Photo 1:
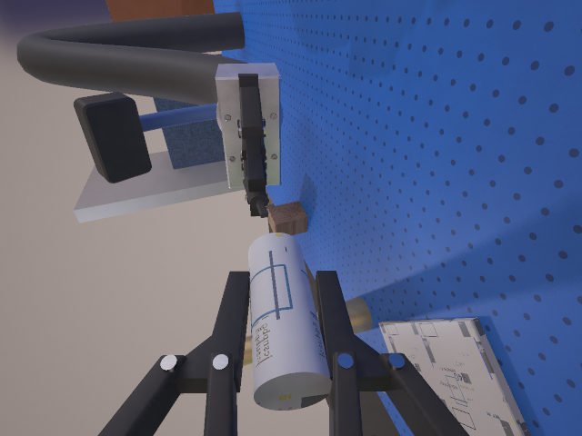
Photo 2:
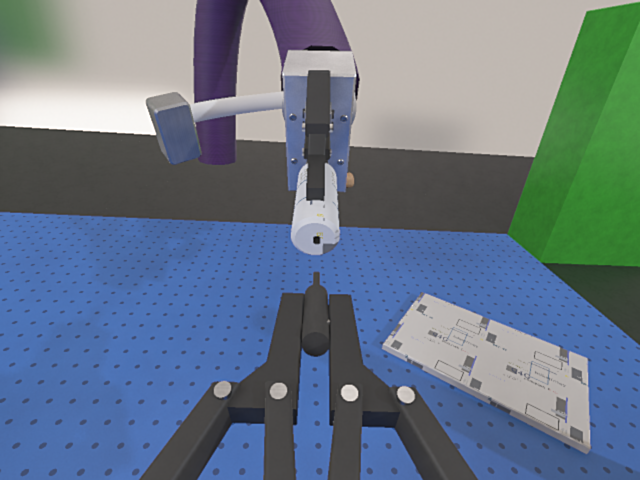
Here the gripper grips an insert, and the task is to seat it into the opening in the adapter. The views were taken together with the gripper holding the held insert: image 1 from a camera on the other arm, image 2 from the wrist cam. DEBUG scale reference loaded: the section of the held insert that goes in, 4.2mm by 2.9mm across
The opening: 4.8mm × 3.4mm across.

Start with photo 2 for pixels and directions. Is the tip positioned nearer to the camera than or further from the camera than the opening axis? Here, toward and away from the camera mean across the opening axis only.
nearer
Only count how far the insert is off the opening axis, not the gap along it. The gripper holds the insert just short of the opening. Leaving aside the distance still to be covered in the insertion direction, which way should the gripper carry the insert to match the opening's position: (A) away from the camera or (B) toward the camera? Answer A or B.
A
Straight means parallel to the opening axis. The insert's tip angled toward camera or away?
away
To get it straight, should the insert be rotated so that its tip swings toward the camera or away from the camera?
Toward the camera
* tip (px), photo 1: (264, 215)
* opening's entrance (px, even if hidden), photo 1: (275, 250)
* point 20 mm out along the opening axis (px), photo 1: (271, 223)
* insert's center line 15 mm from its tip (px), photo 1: (258, 200)
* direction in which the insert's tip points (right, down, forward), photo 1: [0.27, 0.57, -0.78]
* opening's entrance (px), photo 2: (316, 240)
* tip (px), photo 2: (316, 275)
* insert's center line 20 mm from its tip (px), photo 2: (316, 307)
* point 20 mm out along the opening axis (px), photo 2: (315, 268)
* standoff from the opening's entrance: 27.6 mm
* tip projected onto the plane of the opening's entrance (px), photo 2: (317, 234)
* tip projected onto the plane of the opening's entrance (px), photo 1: (268, 251)
